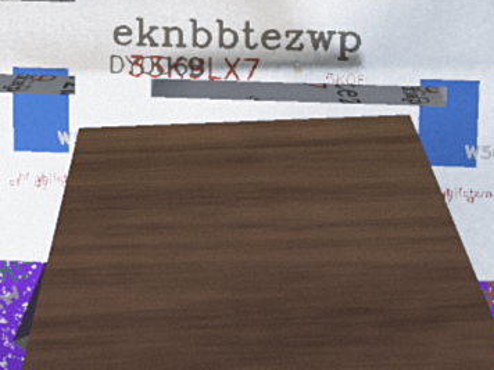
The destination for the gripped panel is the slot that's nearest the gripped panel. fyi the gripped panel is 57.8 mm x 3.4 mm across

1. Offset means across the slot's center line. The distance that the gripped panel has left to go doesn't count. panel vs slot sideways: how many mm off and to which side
10.4 mm, left
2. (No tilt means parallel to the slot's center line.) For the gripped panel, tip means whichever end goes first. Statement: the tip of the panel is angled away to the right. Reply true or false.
false
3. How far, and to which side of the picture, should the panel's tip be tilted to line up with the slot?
2.0° to the right
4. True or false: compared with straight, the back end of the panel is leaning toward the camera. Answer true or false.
false
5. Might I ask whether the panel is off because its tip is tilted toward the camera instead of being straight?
Yes
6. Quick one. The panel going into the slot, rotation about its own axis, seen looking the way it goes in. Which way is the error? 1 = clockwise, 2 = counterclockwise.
2
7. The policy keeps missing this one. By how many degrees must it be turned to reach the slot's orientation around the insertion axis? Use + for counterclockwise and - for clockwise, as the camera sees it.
-3.0°
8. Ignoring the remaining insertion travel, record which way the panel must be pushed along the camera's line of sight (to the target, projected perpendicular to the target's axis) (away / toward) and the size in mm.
Away, 1.9 mm
